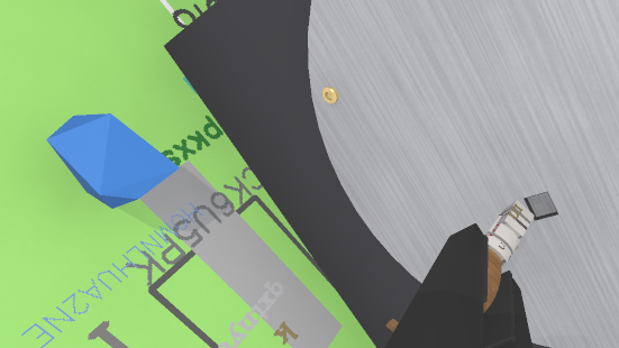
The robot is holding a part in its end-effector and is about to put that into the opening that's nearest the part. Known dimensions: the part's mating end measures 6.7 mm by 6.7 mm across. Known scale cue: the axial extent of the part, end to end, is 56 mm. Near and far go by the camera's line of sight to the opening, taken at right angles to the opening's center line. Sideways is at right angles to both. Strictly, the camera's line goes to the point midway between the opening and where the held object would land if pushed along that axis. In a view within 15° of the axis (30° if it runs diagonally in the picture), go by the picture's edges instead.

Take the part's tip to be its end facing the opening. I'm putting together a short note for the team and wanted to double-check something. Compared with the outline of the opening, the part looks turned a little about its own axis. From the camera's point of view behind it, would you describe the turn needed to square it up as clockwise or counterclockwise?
Clockwise
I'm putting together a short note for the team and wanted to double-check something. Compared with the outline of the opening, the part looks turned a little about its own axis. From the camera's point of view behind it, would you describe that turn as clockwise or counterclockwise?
Counterclockwise
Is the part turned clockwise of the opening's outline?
No.
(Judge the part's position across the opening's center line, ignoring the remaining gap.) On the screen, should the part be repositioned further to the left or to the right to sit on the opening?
It should be repositioned further to the right.
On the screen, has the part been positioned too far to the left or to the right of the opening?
It has been positioned too far to the left.
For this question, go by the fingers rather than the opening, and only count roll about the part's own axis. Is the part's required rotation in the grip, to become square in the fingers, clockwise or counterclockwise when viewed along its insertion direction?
Clockwise
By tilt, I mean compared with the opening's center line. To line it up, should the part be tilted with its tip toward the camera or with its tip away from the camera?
Tilt it 12.5° with its tip away from the camera.
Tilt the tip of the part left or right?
Left
